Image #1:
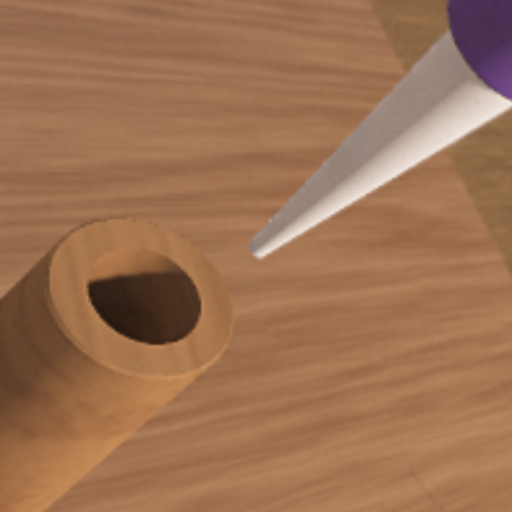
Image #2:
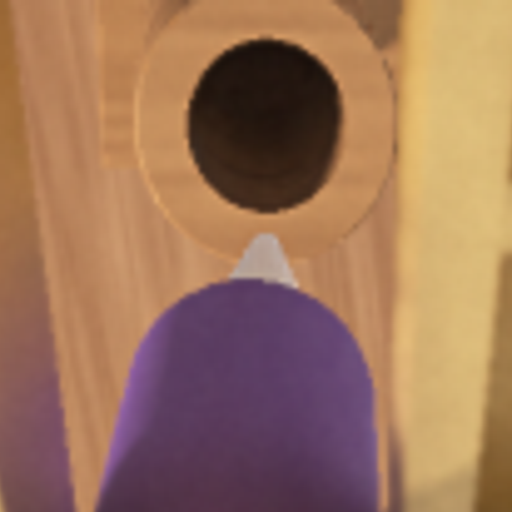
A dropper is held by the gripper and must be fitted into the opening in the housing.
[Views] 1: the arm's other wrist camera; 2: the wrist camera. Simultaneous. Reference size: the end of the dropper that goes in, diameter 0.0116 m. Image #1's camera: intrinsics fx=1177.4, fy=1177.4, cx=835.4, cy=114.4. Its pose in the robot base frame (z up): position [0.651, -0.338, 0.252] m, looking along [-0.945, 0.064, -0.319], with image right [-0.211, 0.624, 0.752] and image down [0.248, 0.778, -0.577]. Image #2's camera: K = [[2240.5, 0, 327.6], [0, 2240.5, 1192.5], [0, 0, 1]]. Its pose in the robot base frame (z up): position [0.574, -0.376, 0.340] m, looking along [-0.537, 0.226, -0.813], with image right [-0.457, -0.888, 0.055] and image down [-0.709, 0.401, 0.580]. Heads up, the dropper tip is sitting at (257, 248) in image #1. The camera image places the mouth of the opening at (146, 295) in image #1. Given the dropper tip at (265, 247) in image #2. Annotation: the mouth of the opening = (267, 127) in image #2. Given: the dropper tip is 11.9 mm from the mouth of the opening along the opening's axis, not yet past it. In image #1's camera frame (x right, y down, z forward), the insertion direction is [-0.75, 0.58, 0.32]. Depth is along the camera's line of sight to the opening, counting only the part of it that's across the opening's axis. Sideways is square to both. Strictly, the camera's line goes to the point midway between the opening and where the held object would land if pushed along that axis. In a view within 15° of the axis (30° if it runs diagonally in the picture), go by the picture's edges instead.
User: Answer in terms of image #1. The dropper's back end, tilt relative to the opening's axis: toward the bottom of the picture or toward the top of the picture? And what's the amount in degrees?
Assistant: 2° down

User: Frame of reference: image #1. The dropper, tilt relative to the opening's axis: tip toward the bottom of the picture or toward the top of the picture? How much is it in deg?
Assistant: 2° up

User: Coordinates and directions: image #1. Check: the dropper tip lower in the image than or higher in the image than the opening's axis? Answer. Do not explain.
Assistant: Lower

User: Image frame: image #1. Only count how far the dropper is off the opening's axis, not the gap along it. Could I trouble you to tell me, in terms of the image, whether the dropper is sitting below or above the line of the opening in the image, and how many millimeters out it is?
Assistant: Below, 4.9 mm

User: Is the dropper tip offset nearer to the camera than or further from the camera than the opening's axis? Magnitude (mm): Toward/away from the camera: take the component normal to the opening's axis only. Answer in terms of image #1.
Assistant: 5.1 mm further

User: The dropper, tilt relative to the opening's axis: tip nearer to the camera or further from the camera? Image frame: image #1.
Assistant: Further
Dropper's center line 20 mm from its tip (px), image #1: (360, 165)
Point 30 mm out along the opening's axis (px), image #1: (294, 156)
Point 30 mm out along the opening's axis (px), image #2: (280, 204)
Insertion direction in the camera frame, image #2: [-0.05, -0.58, 0.81]
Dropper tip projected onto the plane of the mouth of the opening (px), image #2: (261, 215)
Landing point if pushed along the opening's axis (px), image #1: (201, 299)
